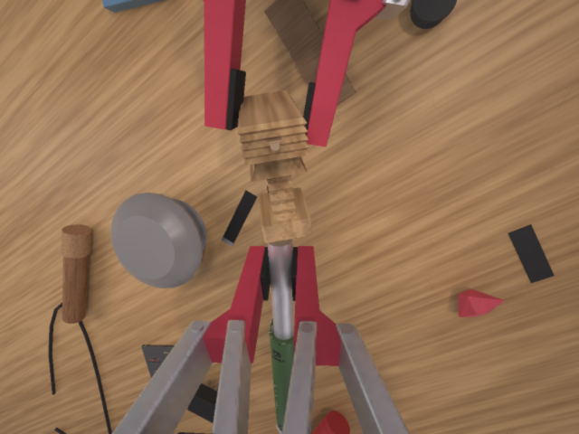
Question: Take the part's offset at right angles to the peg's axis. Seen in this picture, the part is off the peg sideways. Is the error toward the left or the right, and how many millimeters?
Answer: Toward the right, 3 mm
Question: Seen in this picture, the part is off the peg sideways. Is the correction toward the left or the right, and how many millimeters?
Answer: Toward the left, 3 mm
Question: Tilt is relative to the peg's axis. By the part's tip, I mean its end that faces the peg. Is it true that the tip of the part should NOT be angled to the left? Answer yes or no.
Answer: no
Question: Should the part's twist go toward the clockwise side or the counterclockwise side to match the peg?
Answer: clockwise
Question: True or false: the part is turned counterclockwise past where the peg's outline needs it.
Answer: True
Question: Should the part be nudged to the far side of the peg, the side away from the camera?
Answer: Yes
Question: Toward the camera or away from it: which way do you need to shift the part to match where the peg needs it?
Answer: Away
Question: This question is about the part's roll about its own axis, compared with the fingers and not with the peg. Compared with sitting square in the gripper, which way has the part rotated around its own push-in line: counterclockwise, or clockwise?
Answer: It has rotated counterclockwise, by 12 degrees.
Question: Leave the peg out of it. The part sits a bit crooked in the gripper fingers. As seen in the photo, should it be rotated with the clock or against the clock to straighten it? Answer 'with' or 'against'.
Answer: with
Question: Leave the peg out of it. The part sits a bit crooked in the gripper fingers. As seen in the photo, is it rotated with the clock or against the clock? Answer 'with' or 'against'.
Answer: against
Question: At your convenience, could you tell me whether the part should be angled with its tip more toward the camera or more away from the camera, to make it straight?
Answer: Toward
